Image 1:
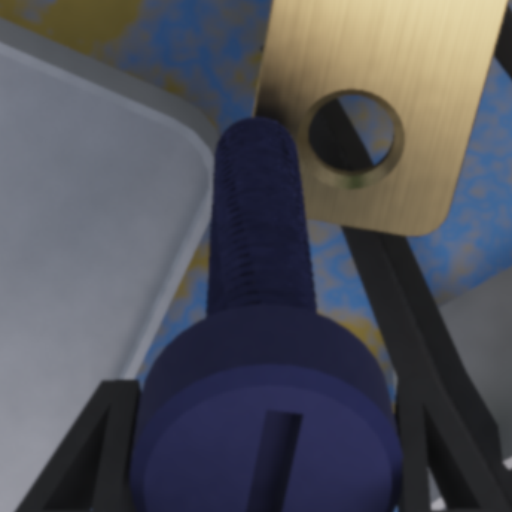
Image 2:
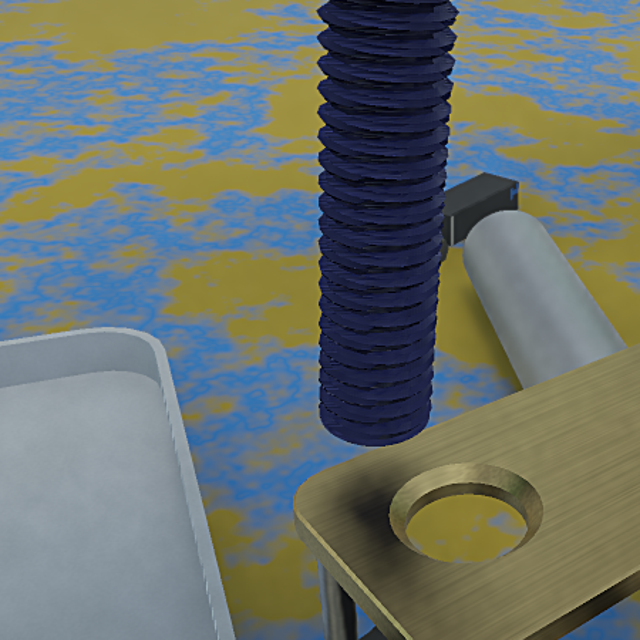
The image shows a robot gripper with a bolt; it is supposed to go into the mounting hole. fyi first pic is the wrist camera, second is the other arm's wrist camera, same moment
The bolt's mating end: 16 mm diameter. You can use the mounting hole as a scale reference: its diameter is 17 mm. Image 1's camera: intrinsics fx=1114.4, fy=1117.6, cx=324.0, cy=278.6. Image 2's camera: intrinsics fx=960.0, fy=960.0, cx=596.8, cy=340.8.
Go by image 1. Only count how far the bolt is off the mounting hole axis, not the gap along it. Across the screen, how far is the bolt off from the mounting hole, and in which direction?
18 mm to the left
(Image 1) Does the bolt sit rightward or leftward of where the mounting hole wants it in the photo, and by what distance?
Leftward, 18 mm
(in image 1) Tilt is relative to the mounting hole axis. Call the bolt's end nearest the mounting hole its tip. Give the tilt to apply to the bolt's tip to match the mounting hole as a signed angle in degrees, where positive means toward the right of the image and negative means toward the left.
+4°
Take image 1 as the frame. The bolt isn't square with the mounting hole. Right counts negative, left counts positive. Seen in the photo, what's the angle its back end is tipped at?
-4°
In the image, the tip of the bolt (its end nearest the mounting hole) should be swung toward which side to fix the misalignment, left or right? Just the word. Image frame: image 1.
right
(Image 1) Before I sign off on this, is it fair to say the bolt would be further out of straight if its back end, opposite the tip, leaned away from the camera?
No
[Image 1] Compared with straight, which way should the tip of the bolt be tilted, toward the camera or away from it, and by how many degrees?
Toward the camera, 2°
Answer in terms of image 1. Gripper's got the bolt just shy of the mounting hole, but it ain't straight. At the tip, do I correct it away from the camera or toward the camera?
Toward
